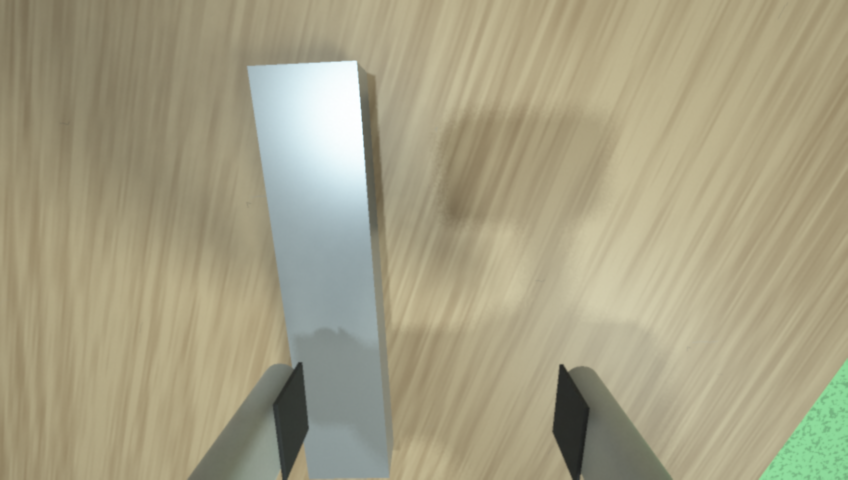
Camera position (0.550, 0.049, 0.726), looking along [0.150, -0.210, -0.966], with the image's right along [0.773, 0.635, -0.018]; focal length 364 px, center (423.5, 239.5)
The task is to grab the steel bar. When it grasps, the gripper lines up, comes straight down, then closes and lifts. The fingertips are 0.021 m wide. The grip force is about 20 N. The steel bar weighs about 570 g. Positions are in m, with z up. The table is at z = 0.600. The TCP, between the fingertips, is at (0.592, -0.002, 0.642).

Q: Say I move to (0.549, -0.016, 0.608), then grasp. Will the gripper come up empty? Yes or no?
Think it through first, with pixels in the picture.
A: Open fingertips: (216, 290) and (405, 291)
Their height above the table: 0.008 m
Way in: clear.
The fingers overlap it by 0.009 m from their tips.
Width at the pads: 0.030 m
Once gripped, the pads press on it head-on.
Weight: about 570 g
Center of mass: (335, 293), 0.001 m horizontally from the middle of where it's gripped
The pads can hold that.
Answer: No
